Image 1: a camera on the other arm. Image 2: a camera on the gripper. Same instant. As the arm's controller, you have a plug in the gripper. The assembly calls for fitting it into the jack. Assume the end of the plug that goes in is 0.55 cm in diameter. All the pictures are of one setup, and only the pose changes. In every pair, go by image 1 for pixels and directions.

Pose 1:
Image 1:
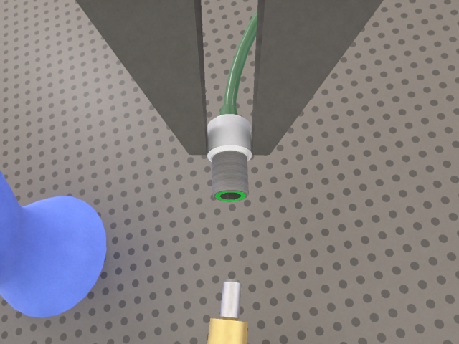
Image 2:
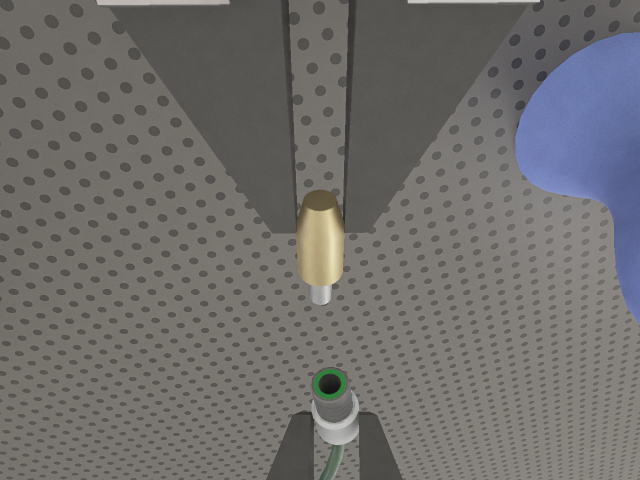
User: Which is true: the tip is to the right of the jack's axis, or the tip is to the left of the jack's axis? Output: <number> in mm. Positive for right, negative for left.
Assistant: 0.1
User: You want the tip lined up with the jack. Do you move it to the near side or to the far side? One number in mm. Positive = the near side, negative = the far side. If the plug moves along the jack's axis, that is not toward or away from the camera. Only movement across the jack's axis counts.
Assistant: 11.7
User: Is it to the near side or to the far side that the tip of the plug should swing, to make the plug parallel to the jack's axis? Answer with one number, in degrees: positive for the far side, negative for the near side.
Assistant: 0

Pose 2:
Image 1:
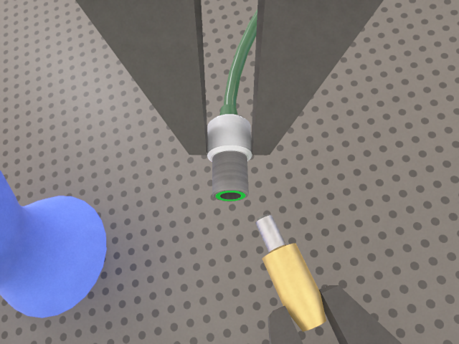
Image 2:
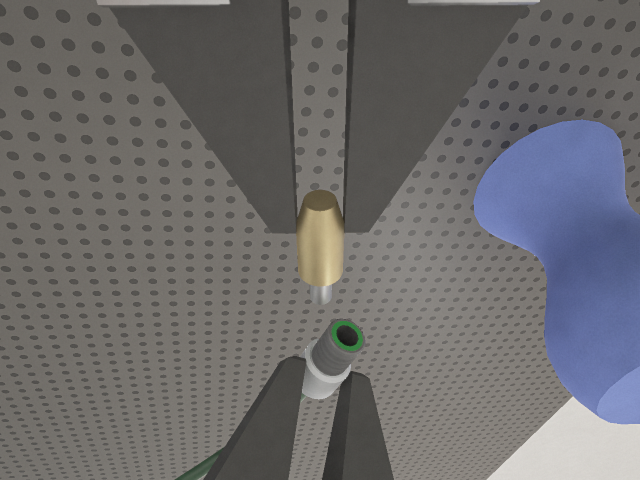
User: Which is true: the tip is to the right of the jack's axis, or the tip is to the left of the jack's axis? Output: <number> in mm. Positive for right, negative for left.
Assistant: 9.2
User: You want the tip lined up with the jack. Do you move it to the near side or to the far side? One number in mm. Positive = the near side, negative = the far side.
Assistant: 6.0
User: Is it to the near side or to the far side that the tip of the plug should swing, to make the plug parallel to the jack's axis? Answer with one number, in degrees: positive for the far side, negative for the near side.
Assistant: 2
